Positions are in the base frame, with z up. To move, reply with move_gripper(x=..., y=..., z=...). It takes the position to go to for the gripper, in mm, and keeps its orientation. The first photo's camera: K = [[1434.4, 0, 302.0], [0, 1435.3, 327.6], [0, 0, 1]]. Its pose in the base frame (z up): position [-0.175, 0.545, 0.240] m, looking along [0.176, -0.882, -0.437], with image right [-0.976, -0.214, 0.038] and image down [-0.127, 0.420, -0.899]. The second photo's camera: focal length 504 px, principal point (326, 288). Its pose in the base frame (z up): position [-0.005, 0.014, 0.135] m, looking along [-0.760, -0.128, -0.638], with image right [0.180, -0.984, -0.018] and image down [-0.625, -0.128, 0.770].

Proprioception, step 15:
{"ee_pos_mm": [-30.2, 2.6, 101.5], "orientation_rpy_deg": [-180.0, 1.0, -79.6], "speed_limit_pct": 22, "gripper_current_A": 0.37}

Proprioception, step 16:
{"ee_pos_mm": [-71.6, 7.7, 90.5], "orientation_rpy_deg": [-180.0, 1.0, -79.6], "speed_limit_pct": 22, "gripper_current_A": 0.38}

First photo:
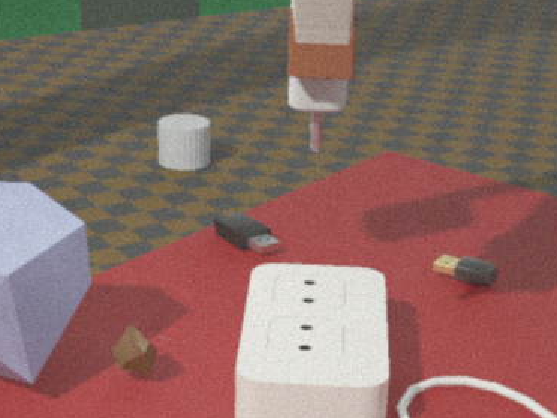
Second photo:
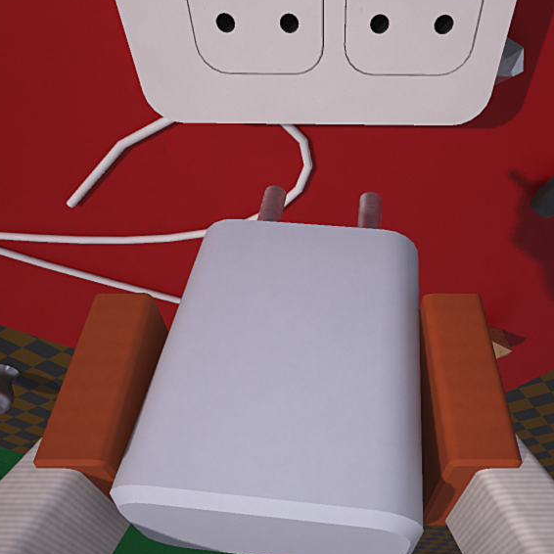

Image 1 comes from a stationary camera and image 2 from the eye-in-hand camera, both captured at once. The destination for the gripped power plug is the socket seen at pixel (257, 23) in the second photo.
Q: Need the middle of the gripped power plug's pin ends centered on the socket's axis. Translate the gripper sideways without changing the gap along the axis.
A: move_gripper(x=-75.0, y=28.8, z=90.5)
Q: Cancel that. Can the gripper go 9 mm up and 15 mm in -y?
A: move_gripper(x=-71.6, y=-7.3, z=99.5)
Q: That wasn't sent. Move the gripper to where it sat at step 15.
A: move_gripper(x=-30.2, y=2.6, z=101.5)
